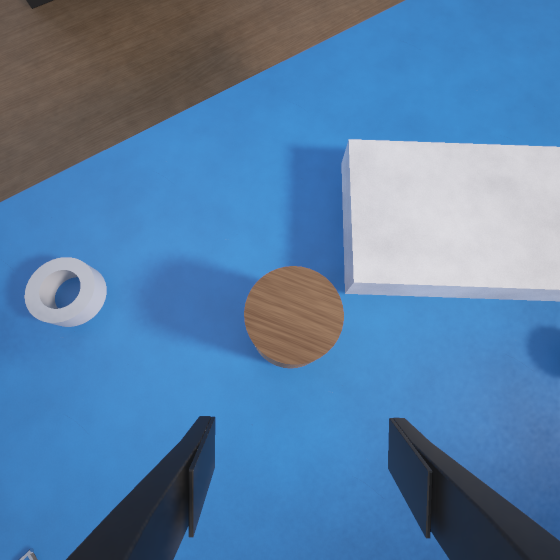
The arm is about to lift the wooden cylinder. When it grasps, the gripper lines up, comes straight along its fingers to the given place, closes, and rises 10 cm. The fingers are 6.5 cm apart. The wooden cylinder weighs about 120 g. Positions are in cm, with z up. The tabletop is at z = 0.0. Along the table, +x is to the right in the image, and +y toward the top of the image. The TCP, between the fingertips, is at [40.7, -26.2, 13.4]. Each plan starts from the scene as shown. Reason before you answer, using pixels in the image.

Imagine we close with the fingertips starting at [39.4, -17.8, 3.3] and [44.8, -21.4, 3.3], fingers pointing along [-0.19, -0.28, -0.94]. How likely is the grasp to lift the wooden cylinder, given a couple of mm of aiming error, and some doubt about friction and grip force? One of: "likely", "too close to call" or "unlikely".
Open fingertips: [272, 294] and [347, 343]
Their height above the table: 3.3 cm
Way in: a finger hits the wooden cylinder at [282, 267].
Answer: unlikely

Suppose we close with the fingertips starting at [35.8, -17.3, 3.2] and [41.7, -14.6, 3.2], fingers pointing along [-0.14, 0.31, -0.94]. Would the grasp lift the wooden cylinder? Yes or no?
Open fingertips: [224, 288] and [302, 256]
Their height above the table: 3.2 cm
Way in: clear.
The fingers overlap it by 3.4 cm from their tips.
They meet a corner or a slope.
That's too steep for friction to hold.
Answer: No

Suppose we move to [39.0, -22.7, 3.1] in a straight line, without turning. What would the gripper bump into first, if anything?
Path of the gripper's tip: [301, 442] to [265, 361]
Height above the table: 13.4 cm to 3.1 cm
After 8.9 cm, a finger hits the wooden cylinder at [320, 356].
Answer: The wooden cylinder

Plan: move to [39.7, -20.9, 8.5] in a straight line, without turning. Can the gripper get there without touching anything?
Path of the gripper's tip: [301, 442] to [275, 325]
Height above the table: 13.4 cm to 8.5 cm
Nothing is in the way.
Answer: Yes.

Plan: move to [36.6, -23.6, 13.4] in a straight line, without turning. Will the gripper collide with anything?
Path of the gripper's tip: [301, 442] to [199, 371]
Height above the table: 13.4 cm to 13.4 cm
Nothing is in the way.
Answer: No
